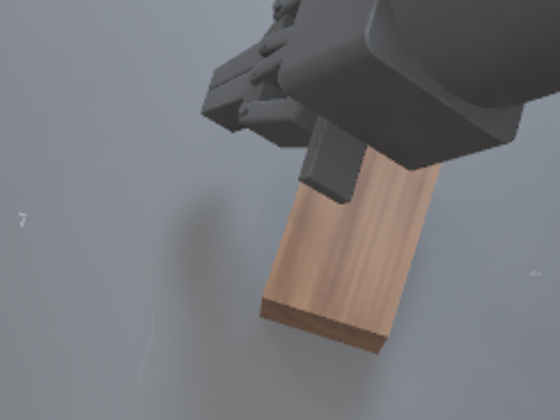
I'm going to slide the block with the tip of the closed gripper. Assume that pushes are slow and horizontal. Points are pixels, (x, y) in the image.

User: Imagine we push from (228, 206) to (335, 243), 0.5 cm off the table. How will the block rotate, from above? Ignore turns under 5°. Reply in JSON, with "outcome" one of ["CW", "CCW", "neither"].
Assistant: {"outcome": "neither"}
